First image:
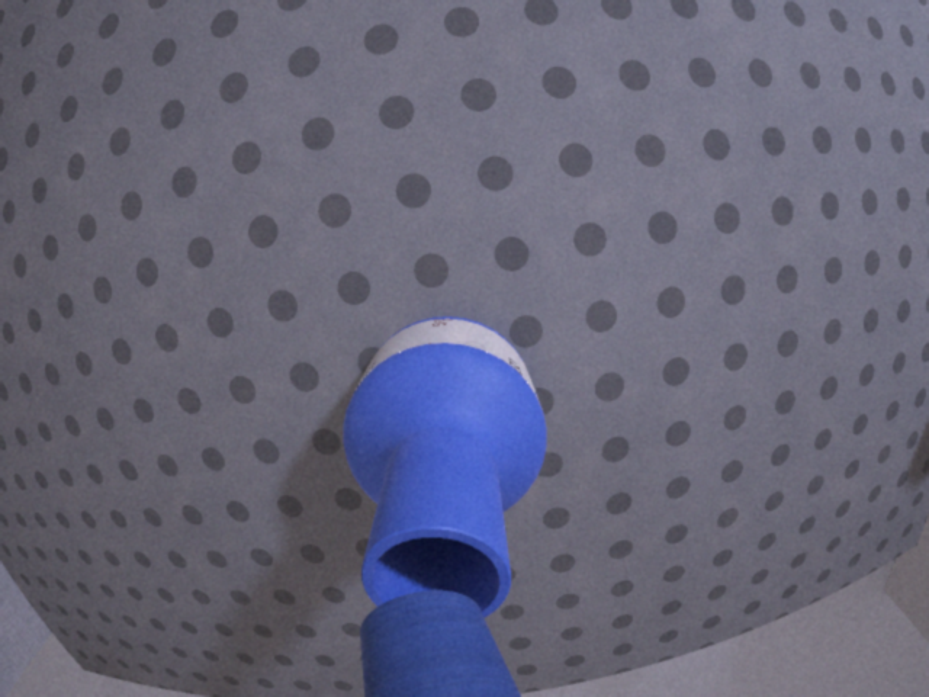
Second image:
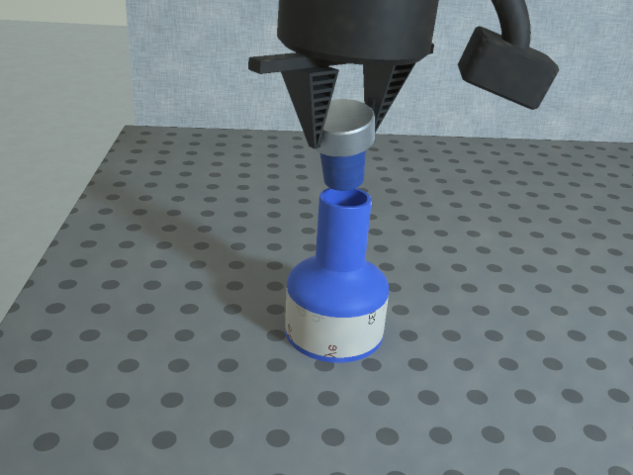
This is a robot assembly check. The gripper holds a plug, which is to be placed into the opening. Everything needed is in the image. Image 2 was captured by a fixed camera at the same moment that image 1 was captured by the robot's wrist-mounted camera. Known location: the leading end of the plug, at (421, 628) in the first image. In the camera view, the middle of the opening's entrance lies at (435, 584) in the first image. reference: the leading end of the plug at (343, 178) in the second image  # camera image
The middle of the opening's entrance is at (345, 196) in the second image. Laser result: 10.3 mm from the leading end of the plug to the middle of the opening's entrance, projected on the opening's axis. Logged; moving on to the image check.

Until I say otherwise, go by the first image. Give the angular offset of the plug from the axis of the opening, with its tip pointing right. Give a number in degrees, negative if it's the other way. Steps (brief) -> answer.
Tip at (421, 628)
10 mm back along its center line: (432, 671)
If it were straight, that would be at (418, 670)
The difference has a component of 14.6 px right
At about 5.78 px/mm, that's 14.6 / 5.78 = 2.5 mm
Its rear end leans asin(2.5 / 10) = 14° that way, so its tip points left
Answer: -14
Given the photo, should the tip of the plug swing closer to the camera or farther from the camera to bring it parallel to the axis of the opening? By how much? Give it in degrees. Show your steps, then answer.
Tip at (421, 628)
10 mm back along its center line: (432, 671)
If it were straight, that would be at (418, 670)
The difference has a component of 1.9 px farther from the camera
At about 2.97 px/mm, that's 1.9 / 2.97 = 0.6 mm
Its rear end leans asin(0.6 / 10) = 3° that way, so its tip points closer to the camera
Answer: Farther, 3°
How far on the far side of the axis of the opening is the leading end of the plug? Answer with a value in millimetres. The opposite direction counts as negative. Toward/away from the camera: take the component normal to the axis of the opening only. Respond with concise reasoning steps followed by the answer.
The first image: tip at (421, 628), opening at (435, 584)
The second image: tip at (343, 178), opening at (345, 196)
Let g be the gap along the axis, d the offset away from the first image's camera, and s the offset to the right in the first image
s ≈ -2.1 mm
In the first image it looks 8.9 mm out along the axis: 0.72 g + 0.7 d + 0.01 s = 8.9
In the second image it looks -1.8 mm across the axis (right is positive): -0.99 d - 0.15 s = -1.8
Solving: g = 10.3 mm, d = 2.1 mm
Answer: 2.1
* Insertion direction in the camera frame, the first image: [-0.02, -0.30, 0.95]
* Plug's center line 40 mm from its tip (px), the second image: (341, 118)
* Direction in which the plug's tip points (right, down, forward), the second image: [0.06, 0.75, 0.66]
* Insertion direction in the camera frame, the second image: [-0.06, 0.88, 0.46]
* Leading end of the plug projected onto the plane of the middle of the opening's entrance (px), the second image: (342, 194)
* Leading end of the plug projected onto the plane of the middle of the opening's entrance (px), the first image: (424, 590)
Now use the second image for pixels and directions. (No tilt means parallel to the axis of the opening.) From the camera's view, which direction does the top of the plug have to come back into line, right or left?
Right
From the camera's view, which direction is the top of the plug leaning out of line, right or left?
Left
